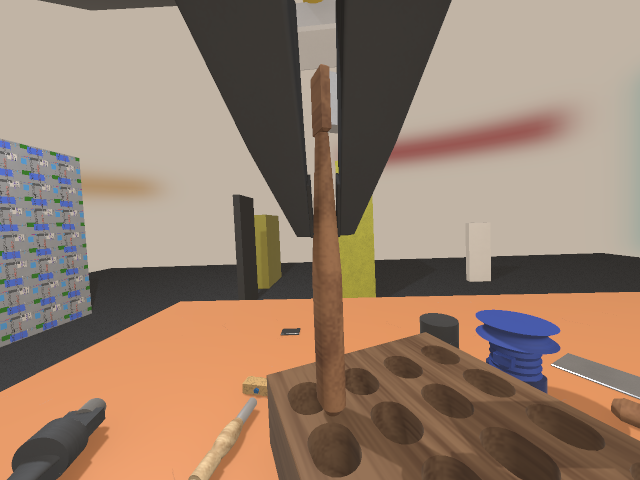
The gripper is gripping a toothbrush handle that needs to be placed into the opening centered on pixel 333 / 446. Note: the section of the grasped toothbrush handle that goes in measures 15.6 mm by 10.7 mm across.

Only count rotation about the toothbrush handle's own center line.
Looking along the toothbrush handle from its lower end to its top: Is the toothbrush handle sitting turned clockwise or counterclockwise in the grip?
clockwise
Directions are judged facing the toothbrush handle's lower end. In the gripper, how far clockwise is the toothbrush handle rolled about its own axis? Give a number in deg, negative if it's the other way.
23
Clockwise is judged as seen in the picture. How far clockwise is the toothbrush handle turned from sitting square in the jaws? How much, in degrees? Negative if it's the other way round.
-23
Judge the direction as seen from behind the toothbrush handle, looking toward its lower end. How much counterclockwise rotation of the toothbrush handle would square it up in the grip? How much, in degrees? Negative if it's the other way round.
-23
